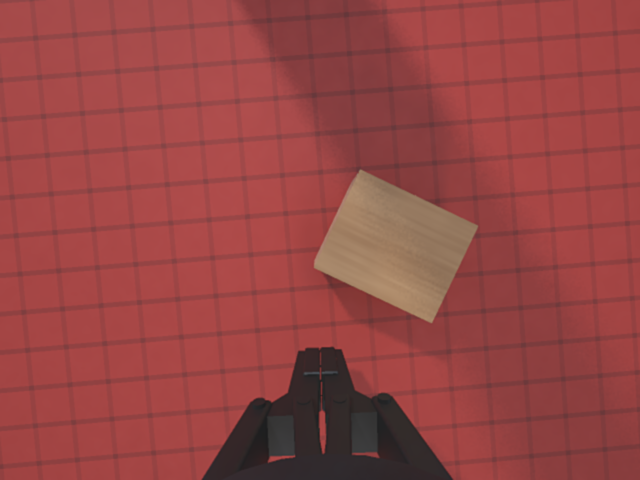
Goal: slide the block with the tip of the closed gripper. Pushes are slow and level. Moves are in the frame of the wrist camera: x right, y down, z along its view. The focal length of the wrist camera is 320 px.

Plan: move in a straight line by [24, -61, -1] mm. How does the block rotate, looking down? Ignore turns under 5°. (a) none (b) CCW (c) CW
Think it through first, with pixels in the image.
The push goes from [320, 363] to [369, 236].
In the image, it goes mostly up.
The center of mass is at [386, 245].
The push's line passes left of the center of mass.
Pushing up, left of the center of mass, turns it clockwise.
Answer: c

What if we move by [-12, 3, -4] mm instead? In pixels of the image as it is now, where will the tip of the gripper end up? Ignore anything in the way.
[294, 372]
